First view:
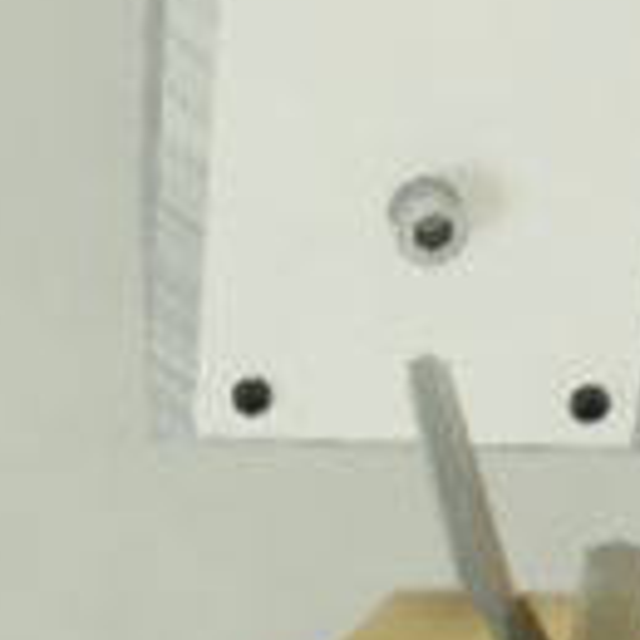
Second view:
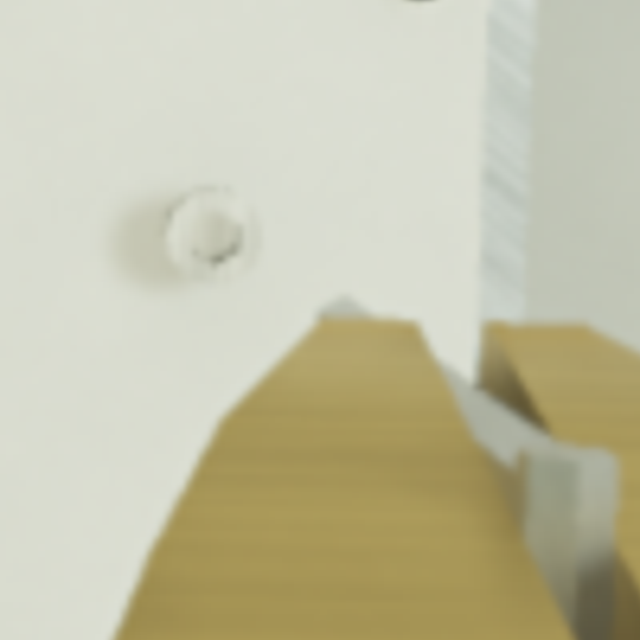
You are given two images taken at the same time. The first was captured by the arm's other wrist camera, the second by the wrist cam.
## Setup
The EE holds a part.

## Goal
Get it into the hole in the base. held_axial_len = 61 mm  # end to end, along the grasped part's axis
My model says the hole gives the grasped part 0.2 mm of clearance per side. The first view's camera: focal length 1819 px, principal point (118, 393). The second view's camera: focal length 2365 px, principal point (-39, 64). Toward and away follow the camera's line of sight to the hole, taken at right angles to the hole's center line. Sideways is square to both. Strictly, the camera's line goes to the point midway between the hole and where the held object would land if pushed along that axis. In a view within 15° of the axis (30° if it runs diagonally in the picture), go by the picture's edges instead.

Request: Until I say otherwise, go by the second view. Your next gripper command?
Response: Shift the part 6 mm left and 3 mm up in the image. Then slide it straight in.
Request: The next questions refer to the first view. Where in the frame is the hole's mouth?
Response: (433, 232)
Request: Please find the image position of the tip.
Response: (426, 372)
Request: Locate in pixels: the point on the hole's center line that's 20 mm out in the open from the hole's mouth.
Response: (468, 325)
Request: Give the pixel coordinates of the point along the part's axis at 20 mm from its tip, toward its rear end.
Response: (461, 503)
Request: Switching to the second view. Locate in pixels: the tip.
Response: (343, 324)
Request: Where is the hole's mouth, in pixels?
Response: (214, 237)
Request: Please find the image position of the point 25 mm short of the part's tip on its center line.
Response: (411, 379)
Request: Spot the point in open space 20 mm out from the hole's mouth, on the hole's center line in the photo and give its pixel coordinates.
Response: (230, 253)
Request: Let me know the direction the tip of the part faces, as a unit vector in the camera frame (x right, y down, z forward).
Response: [0.02, 0.00, 1.00]
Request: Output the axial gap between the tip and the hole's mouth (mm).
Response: 35 mm
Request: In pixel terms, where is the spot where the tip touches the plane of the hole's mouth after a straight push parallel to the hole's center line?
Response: (294, 281)
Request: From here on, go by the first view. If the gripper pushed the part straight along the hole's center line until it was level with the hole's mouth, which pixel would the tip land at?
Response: (371, 200)
